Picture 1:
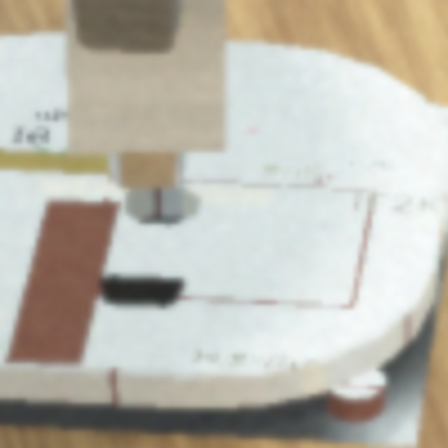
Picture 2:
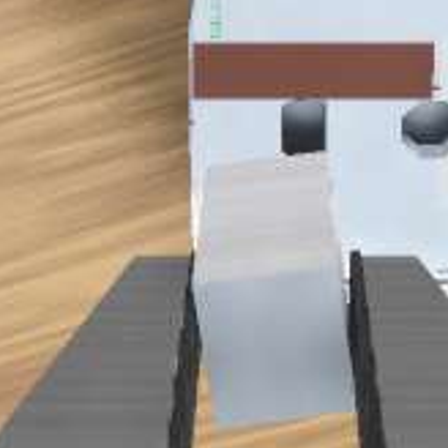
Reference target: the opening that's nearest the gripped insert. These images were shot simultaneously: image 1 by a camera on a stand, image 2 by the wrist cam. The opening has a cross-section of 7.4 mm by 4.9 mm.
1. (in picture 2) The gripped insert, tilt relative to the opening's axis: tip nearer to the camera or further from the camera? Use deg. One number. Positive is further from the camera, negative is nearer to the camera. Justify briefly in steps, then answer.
If it were straight, the gripped insert would be seen about 25° from end-on
It's seen about 26° from end-on
Its rear end leans 26 - 25 = 1° further from the camera, so its tip points nearer to the camera
Answer: -1

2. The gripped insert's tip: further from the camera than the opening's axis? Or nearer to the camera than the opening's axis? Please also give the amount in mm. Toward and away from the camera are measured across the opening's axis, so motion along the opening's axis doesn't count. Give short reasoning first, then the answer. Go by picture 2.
Picture 2: tip at (275, 193), opening at (303, 129)
Picture 1: tip at (147, 177), opening at (141, 291)
Let g be the gap along the axis, d the offset away from picture 2's camera, and s the offset to the right in picture 2
s ≈ -3.1 mm
In picture 2 it looks 6.4 mm out along the axis: 0.39 g + 0.92 d + 0.02 s = 6.4
In picture 1 it looks 9.8 mm out along the axis: 0.84 g - 0.06 d + 0.54 s = 9.8
Solving: g = 13.7 mm, d = 1.2 mm
Answer: Further, 1.2 mm

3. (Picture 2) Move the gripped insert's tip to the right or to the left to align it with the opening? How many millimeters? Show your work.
Tip at (275, 193), opening at (303, 129)
Gap along the axis ≈ 13.7 mm
Pushed straight in, it lands at (275, 139)
Its miss has a component of 28.1 px to the left
Scale that way ≈ 8.93 px/mm
Offset = 28.1 / 8.93 = 3.1 mm
Answer: Right, 3.1 mm
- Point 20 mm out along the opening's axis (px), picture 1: (136, 96)
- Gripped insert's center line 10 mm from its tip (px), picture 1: (145, 78)
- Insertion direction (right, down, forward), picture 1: [-0.05, 0.84, 0.54]
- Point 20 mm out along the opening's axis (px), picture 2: (307, 209)
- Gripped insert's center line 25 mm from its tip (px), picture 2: (275, 322)
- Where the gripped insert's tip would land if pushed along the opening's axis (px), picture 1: (150, 311)
